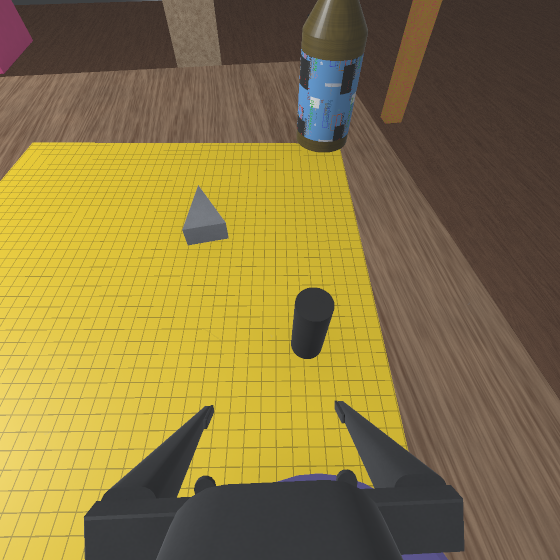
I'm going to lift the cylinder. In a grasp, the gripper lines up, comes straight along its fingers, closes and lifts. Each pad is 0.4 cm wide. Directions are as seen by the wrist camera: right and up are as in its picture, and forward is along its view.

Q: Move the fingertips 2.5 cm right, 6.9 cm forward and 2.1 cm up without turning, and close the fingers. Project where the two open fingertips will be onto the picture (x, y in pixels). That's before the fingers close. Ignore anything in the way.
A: (270, 336) and (351, 334)

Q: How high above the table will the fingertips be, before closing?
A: 2.7 cm

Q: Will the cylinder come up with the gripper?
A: Yes.

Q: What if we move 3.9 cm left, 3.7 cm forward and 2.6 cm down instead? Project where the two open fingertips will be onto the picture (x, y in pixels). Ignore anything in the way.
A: (162, 425) and (259, 421)

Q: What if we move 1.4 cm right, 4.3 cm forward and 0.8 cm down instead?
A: (251, 392) and (344, 388)

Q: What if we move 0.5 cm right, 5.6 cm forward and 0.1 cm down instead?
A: (240, 374) and (327, 371)

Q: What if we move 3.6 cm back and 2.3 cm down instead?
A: (192, 515) and (351, 507)

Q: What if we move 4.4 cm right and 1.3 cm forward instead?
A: (303, 398) and (413, 394)

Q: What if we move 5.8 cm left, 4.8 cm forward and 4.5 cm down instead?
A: (139, 447) and (230, 443)

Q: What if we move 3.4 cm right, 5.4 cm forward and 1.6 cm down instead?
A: (283, 397) and (370, 393)

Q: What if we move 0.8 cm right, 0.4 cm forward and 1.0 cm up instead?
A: (232, 385) and (349, 381)
